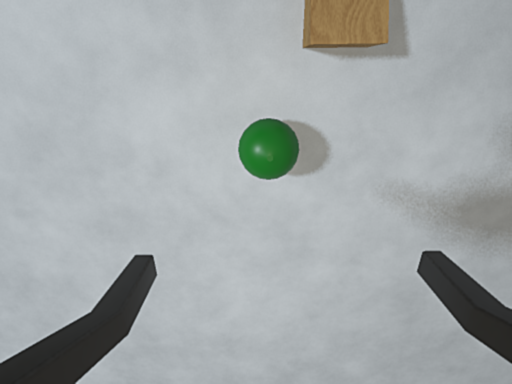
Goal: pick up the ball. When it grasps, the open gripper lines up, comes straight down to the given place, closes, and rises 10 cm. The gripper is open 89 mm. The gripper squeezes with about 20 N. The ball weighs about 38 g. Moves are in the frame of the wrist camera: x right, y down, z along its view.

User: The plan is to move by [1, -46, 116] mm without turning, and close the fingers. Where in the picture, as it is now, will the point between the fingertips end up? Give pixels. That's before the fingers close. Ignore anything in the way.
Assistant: [270, 163]

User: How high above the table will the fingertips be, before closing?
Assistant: 43 mm

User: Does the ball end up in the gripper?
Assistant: No.

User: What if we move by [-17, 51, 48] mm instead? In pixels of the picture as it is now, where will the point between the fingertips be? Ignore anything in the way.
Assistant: [244, 337]

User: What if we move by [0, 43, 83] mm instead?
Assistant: [272, 295]
